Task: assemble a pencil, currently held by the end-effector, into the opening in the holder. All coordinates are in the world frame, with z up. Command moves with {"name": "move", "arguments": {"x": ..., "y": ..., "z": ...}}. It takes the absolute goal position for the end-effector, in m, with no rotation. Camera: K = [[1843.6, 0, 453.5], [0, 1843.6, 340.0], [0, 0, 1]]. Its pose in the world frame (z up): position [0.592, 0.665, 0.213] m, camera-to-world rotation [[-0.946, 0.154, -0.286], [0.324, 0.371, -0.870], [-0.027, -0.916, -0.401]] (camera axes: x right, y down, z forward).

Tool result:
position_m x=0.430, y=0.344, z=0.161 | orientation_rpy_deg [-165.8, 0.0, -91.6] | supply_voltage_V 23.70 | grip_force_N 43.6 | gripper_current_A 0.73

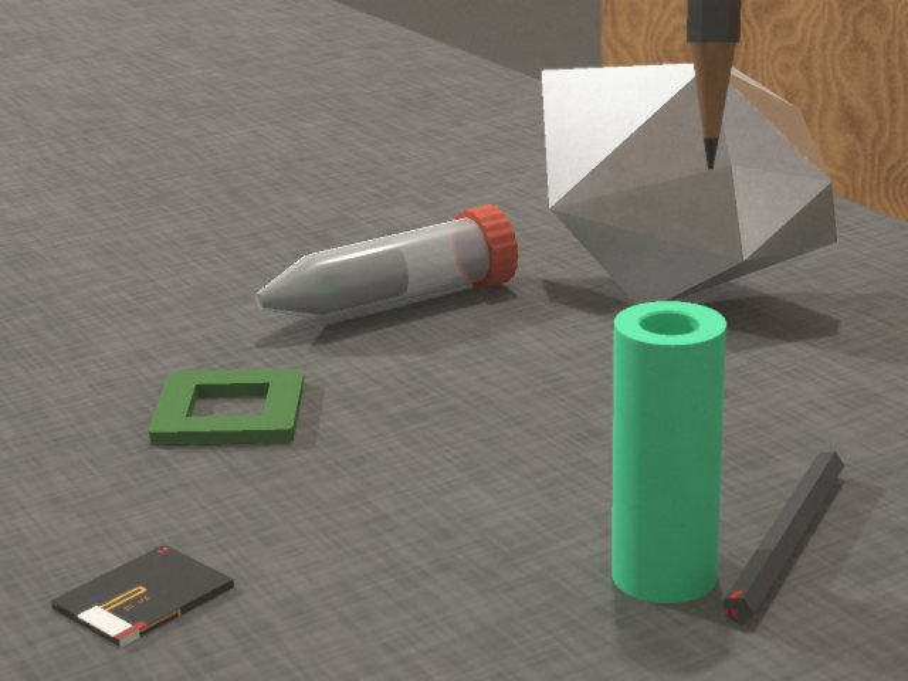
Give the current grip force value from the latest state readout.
43.6 N

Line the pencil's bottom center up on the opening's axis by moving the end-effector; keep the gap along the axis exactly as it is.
{"name": "move", "arguments": {"x": 0.430, "y": 0.328, "z": 0.161}}

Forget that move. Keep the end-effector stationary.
{"name": "move", "arguments": {"x": 0.430, "y": 0.344, "z": 0.161}}
